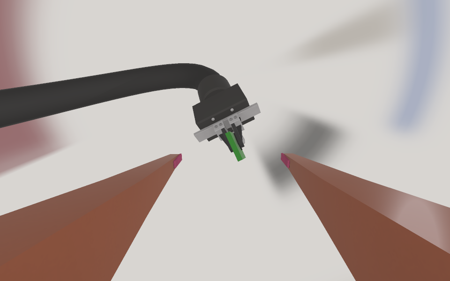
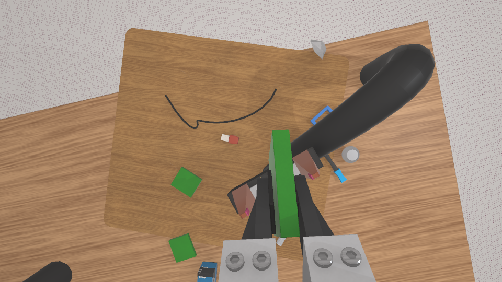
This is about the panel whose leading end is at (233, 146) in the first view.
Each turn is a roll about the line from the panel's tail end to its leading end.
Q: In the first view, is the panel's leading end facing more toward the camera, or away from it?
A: Toward
